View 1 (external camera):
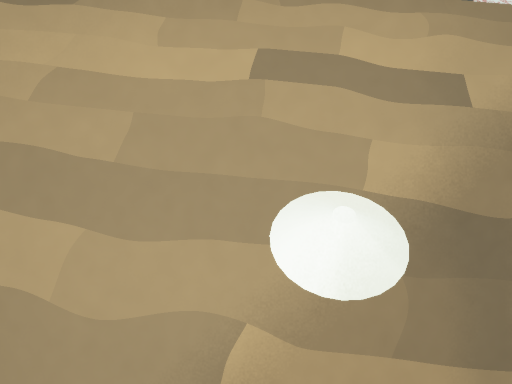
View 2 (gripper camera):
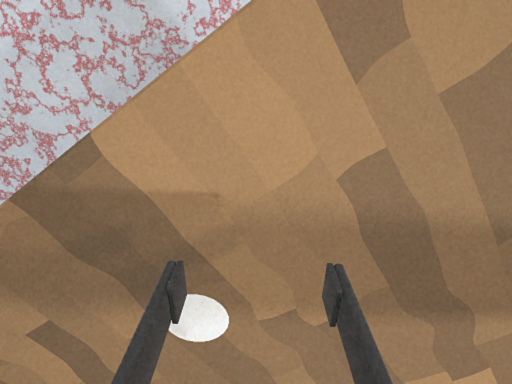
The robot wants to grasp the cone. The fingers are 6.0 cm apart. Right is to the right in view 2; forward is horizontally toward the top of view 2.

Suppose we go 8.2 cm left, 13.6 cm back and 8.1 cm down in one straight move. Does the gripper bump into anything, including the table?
Yes
